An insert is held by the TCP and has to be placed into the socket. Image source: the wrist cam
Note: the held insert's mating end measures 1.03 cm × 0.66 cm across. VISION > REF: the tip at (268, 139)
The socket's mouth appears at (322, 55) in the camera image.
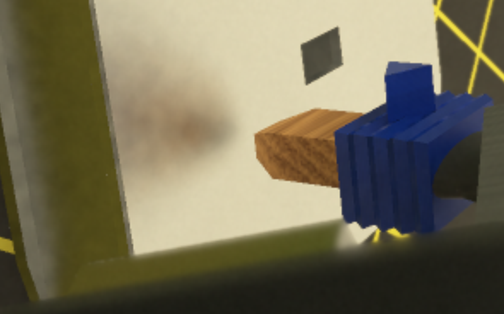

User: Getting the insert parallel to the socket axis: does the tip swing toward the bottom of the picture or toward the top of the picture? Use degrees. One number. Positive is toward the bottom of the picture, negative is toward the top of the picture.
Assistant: 1
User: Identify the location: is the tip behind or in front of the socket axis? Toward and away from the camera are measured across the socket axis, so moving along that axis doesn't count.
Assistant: In front
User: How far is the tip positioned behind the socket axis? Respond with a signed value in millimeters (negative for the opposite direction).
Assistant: -17
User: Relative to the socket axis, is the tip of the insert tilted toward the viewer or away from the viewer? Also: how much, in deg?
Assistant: Away, 2 degrees
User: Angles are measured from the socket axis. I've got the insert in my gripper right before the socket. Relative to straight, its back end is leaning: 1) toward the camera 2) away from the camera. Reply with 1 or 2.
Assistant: 1
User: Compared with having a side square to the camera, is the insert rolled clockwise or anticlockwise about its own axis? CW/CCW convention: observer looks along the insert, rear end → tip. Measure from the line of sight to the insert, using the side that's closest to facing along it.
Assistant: Anticlockwise
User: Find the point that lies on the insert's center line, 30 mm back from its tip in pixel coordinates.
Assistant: (447, 161)
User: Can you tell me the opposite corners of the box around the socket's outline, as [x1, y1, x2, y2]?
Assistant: [300, 25, 343, 86]
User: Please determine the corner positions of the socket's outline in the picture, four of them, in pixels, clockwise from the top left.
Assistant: (300, 44), (338, 25), (343, 65), (305, 86)
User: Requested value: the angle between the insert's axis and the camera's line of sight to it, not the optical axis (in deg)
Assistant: 50 degrees
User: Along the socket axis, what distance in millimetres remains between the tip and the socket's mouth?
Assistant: 5 mm
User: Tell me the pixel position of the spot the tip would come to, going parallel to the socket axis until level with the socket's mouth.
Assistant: (243, 136)
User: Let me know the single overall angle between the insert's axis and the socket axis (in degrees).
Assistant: 2 degrees
